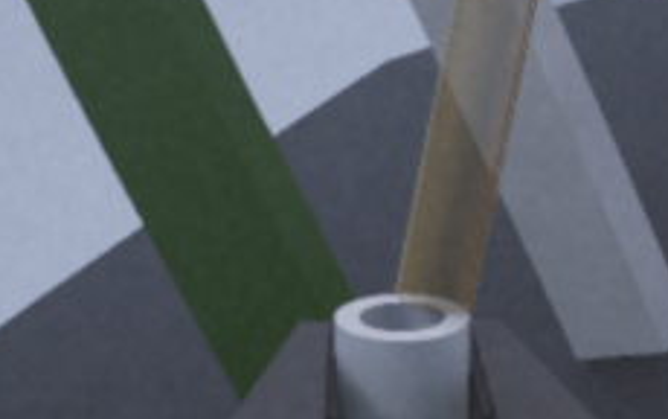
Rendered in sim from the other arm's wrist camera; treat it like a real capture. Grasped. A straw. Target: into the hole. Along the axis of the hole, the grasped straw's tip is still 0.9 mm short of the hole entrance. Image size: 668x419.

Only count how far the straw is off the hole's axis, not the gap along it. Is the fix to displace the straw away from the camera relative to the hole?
No
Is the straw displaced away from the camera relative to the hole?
Yes
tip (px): (433, 302)
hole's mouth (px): (402, 316)
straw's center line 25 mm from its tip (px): (485, 51)
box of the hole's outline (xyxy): [358, 301, 445, 331]
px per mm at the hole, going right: 10.3
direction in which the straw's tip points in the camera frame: [-0.20, 0.95, 0.23]
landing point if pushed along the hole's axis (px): (433, 310)
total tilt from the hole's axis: 12°
